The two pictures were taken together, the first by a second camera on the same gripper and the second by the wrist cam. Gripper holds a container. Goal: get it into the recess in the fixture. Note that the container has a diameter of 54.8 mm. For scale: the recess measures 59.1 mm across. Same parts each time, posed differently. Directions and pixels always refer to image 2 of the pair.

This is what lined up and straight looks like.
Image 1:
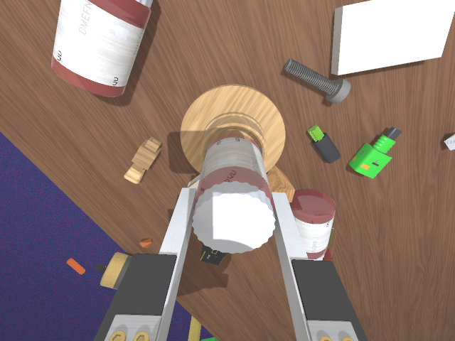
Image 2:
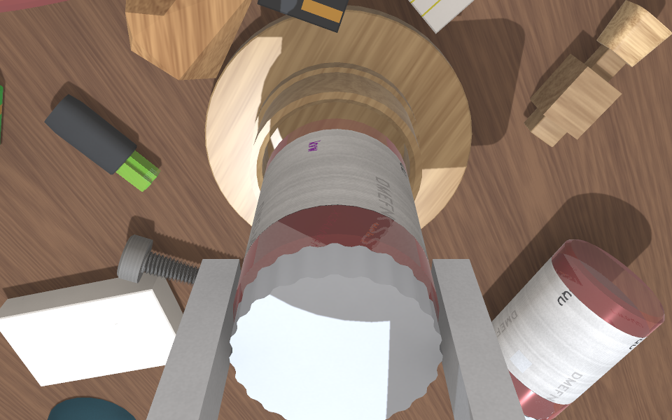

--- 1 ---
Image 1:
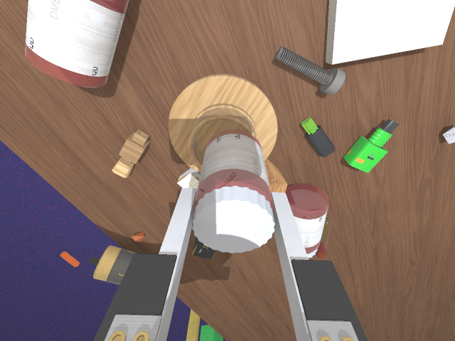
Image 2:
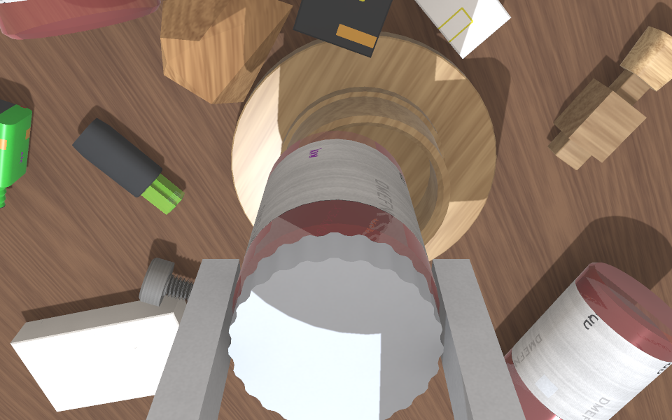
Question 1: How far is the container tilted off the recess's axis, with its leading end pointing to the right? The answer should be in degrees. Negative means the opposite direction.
0
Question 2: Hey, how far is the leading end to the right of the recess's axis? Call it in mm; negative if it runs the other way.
-11
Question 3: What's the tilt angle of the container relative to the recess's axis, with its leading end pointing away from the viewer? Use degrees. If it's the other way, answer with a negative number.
3
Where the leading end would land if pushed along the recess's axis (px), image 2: [336, 192]
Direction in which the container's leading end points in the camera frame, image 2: [0.00, -0.43, 0.90]

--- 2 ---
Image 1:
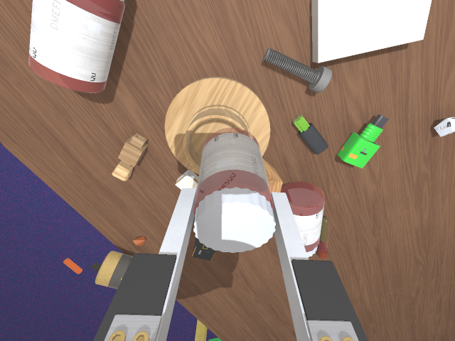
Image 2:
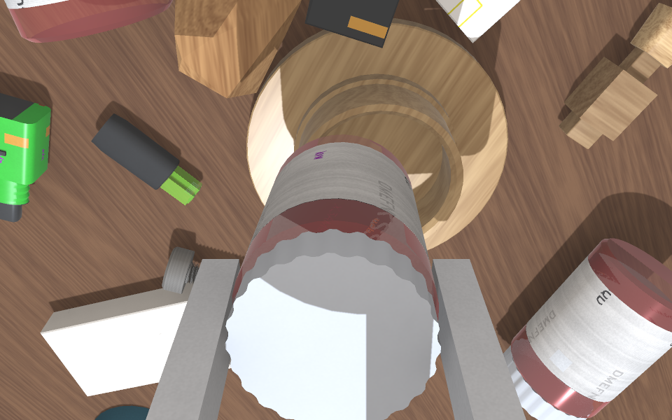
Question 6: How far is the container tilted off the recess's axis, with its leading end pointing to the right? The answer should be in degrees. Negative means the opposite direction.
2
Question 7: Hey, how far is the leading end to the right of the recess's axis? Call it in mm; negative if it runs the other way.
-15
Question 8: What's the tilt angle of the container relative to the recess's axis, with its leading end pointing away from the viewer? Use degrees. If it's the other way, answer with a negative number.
7
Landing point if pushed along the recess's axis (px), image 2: [342, 188]
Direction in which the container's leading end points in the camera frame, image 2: [0.04, -0.41, 0.91]

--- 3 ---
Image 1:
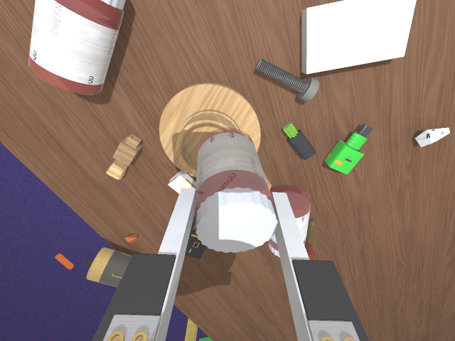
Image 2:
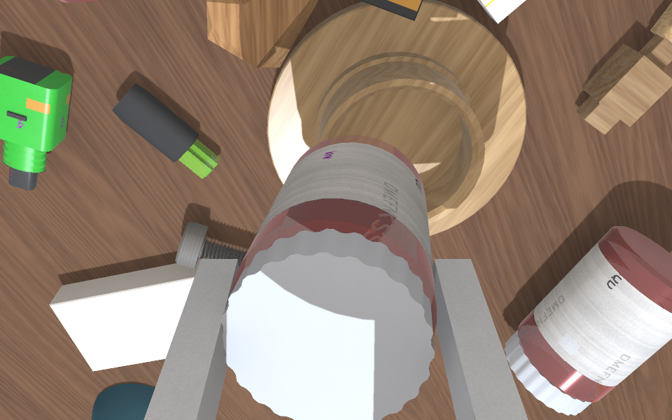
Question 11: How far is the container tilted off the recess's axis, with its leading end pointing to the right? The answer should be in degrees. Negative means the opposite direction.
5
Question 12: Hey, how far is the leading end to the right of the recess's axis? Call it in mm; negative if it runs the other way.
-21
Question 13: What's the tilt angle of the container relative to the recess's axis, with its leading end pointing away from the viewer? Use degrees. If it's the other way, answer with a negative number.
8
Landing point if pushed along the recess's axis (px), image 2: [353, 180]
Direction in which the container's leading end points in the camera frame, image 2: [0.11, -0.41, 0.91]

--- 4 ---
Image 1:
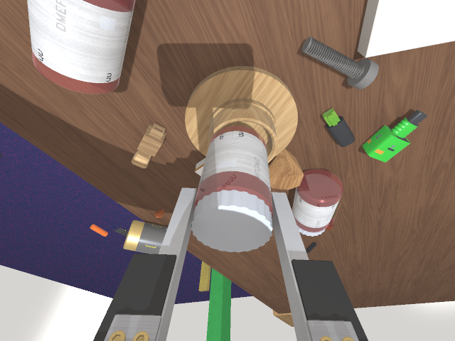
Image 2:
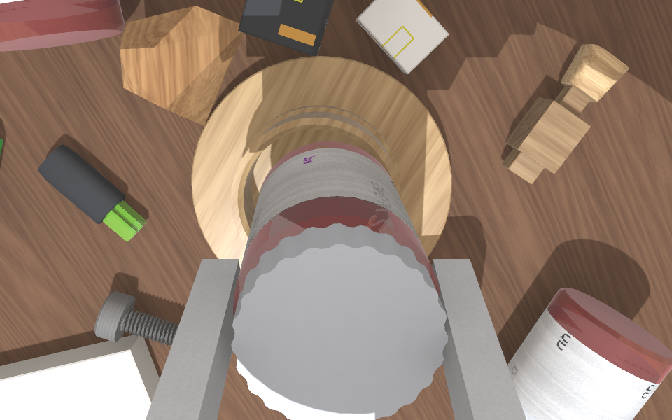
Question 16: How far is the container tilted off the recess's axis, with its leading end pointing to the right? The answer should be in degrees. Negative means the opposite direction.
-4
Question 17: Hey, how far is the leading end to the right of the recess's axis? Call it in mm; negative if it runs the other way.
5
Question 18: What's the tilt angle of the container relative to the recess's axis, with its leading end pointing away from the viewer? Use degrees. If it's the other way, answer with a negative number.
-5
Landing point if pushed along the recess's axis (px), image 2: [328, 205]
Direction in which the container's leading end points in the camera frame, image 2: [-0.05, -0.36, 0.93]
